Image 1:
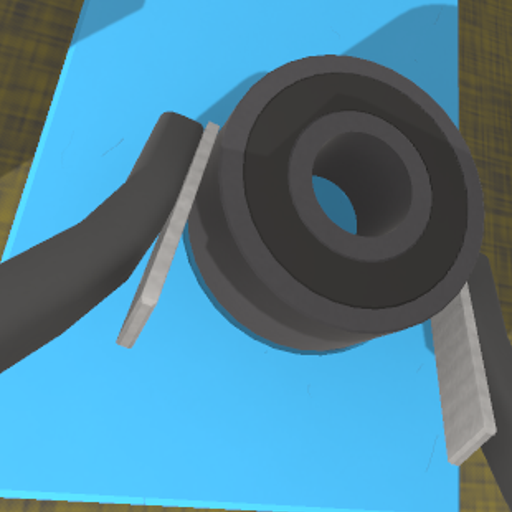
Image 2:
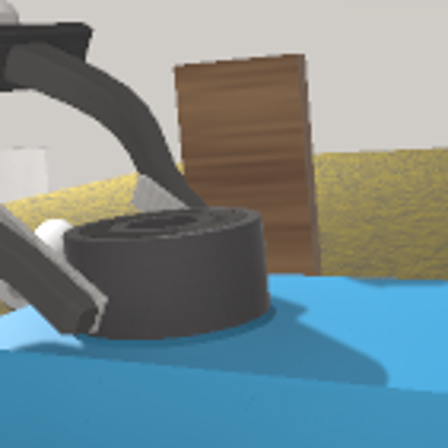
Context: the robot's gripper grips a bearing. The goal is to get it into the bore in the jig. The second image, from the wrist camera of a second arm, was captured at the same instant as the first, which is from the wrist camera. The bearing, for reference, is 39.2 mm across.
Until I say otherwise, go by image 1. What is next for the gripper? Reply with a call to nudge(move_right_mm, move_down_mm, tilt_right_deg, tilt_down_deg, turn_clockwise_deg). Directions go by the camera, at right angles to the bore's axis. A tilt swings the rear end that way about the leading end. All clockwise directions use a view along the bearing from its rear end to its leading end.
nudge(0.1, -0.3, 0, -1, 0)
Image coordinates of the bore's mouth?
(311, 220)
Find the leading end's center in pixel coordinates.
(313, 220)
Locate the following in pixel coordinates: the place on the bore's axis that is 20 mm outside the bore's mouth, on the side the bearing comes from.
(367, 177)
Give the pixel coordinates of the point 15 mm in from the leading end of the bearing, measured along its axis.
(354, 190)
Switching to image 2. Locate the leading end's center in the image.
(171, 312)
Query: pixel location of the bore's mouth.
(172, 318)
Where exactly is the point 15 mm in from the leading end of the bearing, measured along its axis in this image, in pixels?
(163, 238)
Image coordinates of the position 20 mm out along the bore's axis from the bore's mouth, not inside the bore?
(163, 218)
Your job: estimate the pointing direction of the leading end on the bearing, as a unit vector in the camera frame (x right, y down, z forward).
[0.10, 0.99, 0.10]
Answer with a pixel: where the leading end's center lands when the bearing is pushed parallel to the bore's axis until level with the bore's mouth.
(171, 318)
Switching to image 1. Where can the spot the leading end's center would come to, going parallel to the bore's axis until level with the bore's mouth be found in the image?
(311, 222)
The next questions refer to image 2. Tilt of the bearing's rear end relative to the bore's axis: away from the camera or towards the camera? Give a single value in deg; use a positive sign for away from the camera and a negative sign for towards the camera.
0
